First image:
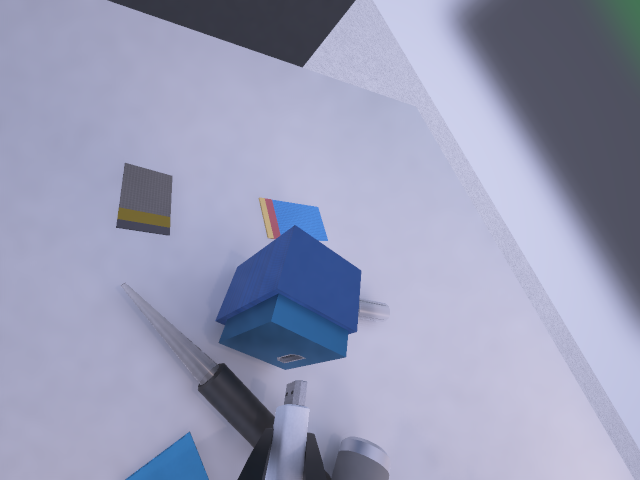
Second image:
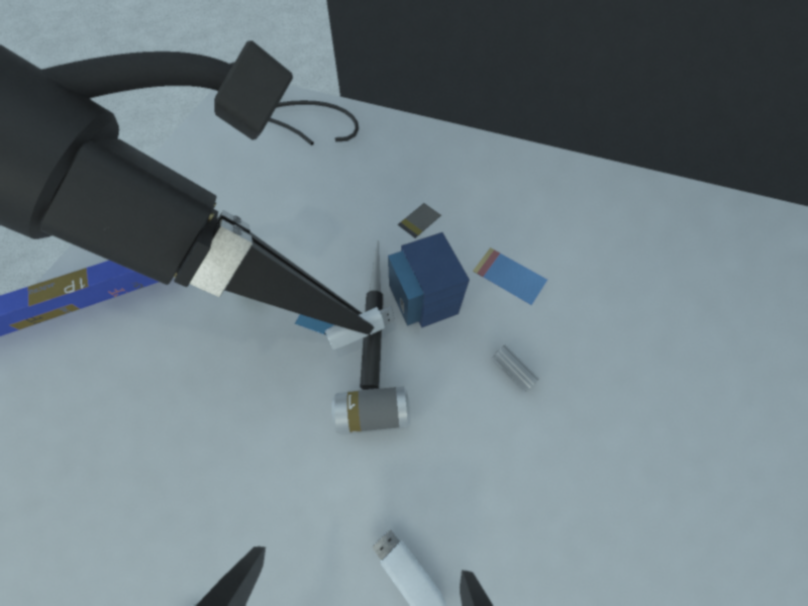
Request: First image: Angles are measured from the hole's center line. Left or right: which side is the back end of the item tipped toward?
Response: Right

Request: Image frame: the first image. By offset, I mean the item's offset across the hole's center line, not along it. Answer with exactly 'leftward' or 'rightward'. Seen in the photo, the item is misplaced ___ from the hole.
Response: rightward
